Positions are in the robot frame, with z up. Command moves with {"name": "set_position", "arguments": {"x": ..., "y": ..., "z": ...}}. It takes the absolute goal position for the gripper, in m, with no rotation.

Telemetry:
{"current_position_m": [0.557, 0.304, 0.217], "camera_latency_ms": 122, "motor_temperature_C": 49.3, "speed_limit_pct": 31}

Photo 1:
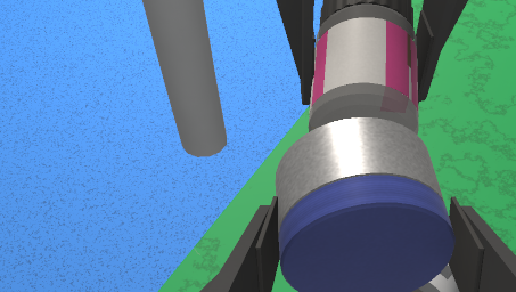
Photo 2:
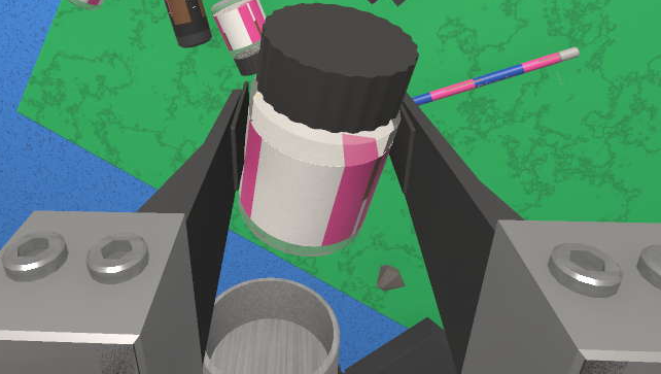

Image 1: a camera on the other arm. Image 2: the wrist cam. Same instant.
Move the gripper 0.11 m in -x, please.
{"name": "set_position", "arguments": {"x": 0.447, "y": 0.304, "z": 0.217}}
